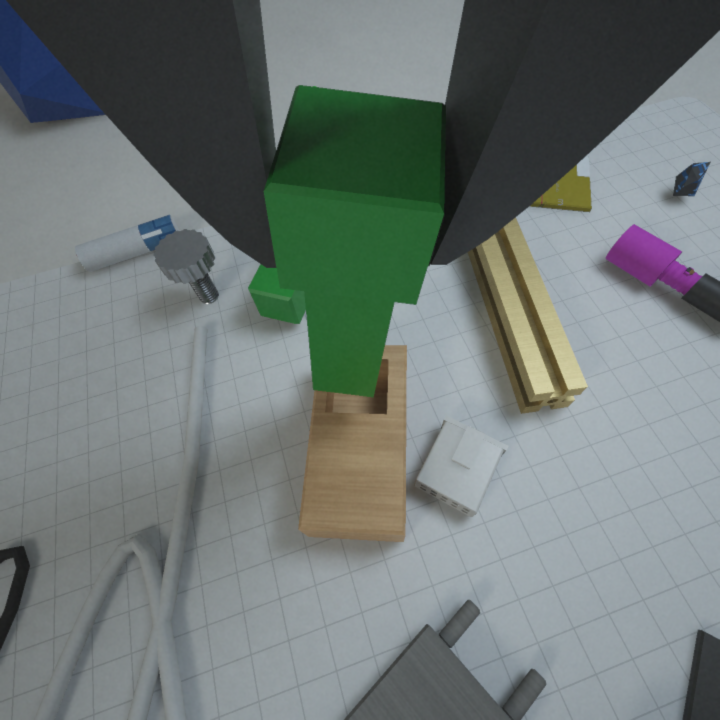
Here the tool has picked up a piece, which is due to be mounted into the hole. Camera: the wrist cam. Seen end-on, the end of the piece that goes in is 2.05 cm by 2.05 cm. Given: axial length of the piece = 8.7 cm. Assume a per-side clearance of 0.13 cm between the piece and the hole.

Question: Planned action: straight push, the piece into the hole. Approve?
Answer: No. Tilt the piece's top 7 degrees left, pivoting on its leading end. Twist it 3 degrees counterclockwise, as seen from its top. Shift the piece 3.0 mm right. Then slide it straight in.

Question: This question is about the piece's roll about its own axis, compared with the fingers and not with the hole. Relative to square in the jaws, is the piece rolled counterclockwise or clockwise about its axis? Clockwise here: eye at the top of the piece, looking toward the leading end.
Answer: clockwise

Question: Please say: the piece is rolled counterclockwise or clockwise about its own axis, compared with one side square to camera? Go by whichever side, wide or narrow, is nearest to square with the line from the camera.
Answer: clockwise

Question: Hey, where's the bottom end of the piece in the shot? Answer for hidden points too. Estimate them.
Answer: [346, 368]

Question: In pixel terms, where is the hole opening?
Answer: [357, 385]

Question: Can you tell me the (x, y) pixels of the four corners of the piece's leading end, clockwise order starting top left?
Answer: [324, 343], [374, 349], [369, 395], [317, 388]

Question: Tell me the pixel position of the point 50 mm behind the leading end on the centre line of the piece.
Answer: [353, 277]

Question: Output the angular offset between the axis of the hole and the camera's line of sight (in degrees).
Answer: 25 degrees

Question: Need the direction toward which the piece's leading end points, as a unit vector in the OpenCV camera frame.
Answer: [-0.06, 0.47, 0.88]

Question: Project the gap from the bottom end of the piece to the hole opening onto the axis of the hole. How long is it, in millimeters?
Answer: 15.5 mm

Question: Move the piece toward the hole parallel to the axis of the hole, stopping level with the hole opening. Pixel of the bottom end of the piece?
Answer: [350, 387]

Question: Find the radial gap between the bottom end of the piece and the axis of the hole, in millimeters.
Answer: 3.0 mm

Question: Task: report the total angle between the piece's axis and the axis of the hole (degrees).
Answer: 7 degrees
